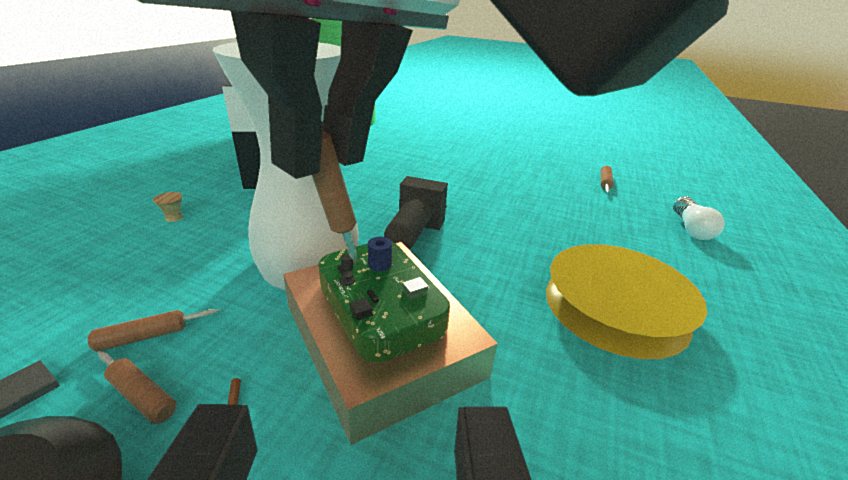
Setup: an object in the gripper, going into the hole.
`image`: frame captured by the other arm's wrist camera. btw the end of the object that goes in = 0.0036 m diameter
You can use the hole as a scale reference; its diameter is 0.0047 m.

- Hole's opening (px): (379,242)
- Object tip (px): (356,263)
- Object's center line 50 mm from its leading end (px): (323,162)
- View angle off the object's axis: 59 degrees
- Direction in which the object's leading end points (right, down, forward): [0.18, 0.84, 0.51]
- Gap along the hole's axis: 6 mm
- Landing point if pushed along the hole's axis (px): (356,272)
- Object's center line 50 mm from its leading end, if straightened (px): (351,161)
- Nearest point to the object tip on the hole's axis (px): (379,233)
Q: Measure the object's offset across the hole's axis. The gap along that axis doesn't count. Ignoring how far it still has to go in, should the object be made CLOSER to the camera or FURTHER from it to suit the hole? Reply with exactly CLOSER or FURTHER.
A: FURTHER
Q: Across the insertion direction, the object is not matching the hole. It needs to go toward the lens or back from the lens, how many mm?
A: Back from the lens, 25 mm.
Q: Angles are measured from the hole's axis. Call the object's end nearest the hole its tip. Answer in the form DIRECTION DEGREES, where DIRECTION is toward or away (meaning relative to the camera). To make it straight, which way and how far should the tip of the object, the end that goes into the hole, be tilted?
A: away 3
